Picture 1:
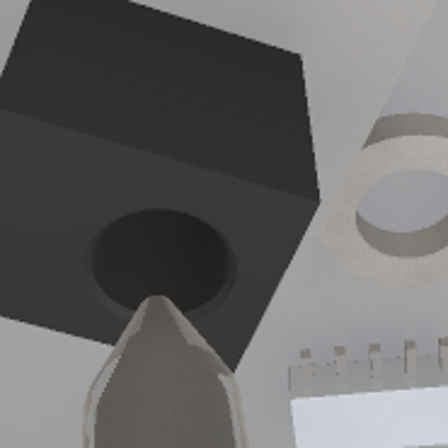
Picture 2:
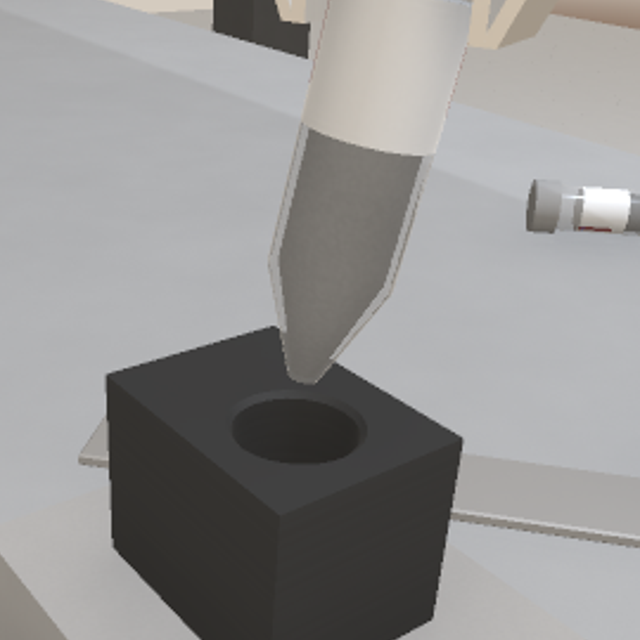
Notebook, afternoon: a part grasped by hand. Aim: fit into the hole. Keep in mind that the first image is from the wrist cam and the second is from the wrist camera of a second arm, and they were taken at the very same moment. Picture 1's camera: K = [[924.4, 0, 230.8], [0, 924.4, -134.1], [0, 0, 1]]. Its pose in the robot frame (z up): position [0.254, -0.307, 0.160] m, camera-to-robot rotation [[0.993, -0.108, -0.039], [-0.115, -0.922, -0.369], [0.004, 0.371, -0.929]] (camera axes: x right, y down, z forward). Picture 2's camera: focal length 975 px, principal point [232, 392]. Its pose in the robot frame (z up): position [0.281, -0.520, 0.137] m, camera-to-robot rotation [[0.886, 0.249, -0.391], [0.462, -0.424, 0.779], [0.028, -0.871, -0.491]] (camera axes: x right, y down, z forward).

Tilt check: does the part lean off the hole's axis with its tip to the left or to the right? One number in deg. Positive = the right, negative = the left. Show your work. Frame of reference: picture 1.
Tip at [156, 310]
10 mm back along its center line: [160, 368]
If it were straight, that would be at [150, 378]
The difference has a component of 8.9 px to the right
At about 8.35 px/mm, that's 8.9 / 8.35 = 1.1 mm
Its back end leans asin(1.1 / 10) = 6° that way, so its tip points to the left
=> -6

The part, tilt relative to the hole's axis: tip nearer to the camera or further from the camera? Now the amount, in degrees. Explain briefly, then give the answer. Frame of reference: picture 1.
If it were straight, the part would be seen about 48° from end-on
It's seen about 39° from end-on
Its back end leans 48 - 39 = 9° nearer to the camera, so its tip points further from the camera
=> 9 degrees further

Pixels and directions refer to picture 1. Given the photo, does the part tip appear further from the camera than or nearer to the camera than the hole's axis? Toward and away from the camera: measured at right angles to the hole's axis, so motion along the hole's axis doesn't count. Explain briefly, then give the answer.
Picture 1: tip at [156, 310], hole at [160, 269]
Picture 2: tip at [302, 376], hole at [295, 424]
Let g be the gap along the axis, d the offset away from picture 1's camera, and s the offset to the right in picture 1
s ≈ 0.0 mm
In picture 1 it looks 4.9 mm out along the axis: 0.71 g + 0.7 d = 4.9
In picture 2 it looks 7.1 mm out along the axis: 0.86 g - 0.43 d - 0.29 s = 7.1
Solving: g = 7.8 mm, d = -0.9 mm
=> Nearer
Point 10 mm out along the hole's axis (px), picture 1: [154, 329]
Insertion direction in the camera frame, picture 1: [0.00, -0.37, 0.93]
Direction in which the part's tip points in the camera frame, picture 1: [-0.12, -0.24, 0.96]
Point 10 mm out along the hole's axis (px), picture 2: [300, 365]
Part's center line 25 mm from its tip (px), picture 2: [346, 213]
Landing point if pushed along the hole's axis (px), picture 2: [299, 422]
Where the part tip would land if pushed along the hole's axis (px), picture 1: [160, 264]
